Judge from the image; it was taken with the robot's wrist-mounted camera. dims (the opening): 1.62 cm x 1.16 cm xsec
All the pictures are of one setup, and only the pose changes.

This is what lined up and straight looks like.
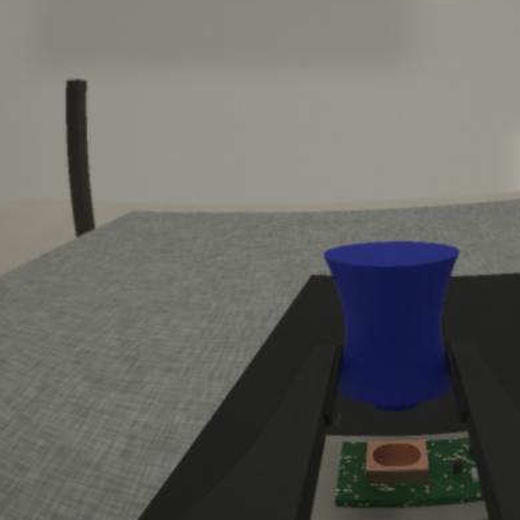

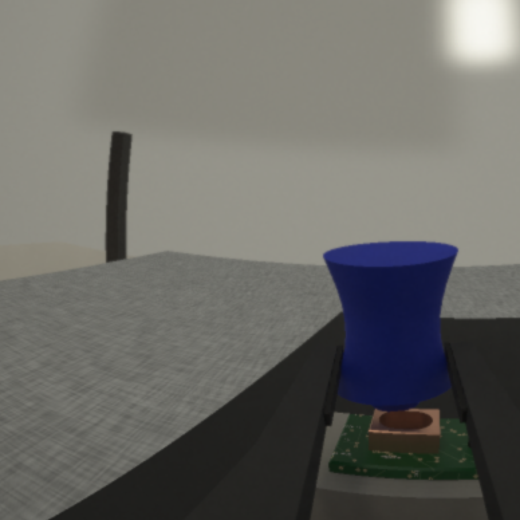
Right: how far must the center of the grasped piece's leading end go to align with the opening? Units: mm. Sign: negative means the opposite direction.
+3
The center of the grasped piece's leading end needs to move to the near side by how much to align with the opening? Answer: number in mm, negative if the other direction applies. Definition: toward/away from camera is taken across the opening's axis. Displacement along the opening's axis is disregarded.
+4
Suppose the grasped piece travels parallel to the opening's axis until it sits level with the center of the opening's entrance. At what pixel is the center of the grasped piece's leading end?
[394, 413]

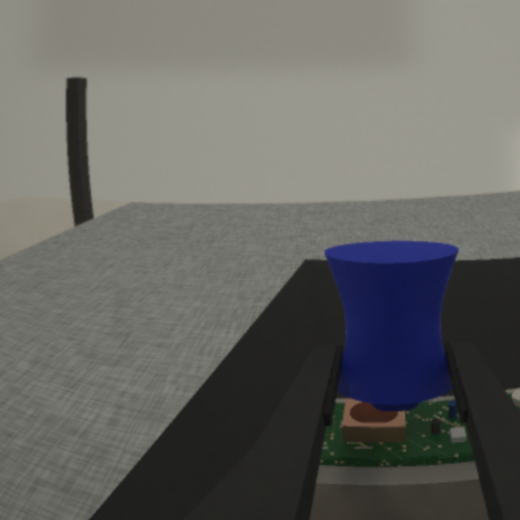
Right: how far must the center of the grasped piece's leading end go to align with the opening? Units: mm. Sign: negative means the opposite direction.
-7
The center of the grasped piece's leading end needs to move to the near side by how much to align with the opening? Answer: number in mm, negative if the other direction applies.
-8
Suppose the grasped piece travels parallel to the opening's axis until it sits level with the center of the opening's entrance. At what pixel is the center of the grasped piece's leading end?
[395, 426]

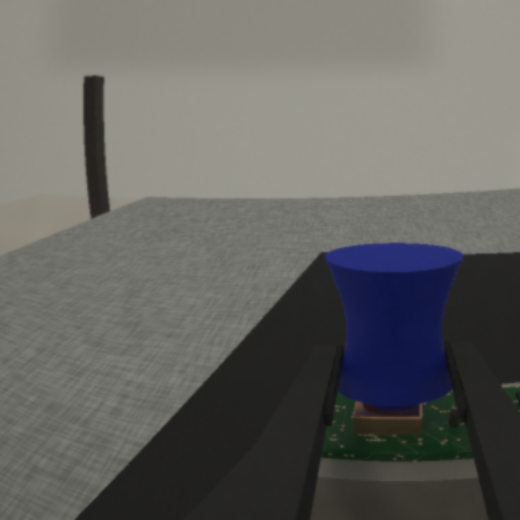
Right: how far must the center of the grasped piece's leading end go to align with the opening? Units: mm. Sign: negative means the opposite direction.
-2
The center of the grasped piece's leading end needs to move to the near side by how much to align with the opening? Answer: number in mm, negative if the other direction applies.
0
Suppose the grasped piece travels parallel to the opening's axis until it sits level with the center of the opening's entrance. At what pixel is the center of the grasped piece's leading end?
[394, 402]

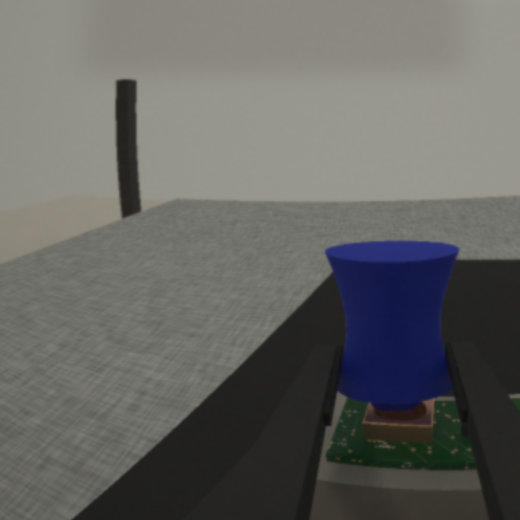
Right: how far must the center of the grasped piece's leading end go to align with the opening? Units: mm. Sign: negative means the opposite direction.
+1
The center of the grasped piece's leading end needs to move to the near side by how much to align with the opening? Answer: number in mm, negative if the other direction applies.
+1
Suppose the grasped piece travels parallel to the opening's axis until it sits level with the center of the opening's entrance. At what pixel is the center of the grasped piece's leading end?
[395, 407]

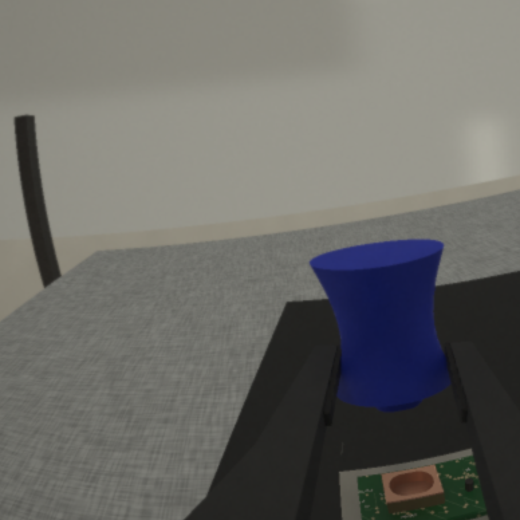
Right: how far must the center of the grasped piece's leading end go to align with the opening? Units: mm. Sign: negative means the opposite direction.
0
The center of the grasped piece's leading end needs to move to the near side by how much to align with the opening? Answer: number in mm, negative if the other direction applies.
0
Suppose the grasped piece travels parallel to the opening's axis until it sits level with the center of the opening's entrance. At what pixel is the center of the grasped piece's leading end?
[411, 483]

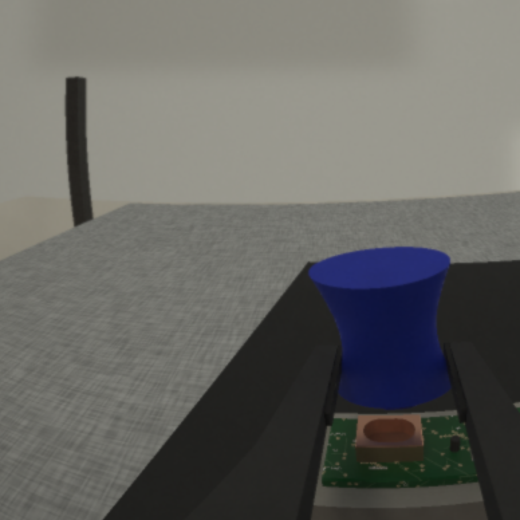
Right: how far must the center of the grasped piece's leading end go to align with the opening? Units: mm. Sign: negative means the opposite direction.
-3
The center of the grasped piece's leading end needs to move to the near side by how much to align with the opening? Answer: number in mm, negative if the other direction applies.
+6
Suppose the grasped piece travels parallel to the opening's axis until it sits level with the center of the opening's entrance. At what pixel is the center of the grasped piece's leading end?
[398, 418]

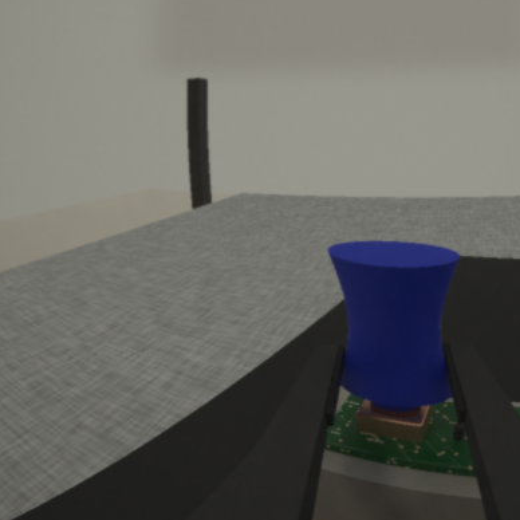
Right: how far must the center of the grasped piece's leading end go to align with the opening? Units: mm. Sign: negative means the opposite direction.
0
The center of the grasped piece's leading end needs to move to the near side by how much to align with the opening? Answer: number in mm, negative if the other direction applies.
0
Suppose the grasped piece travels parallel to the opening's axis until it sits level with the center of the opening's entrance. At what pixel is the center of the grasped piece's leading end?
[395, 405]
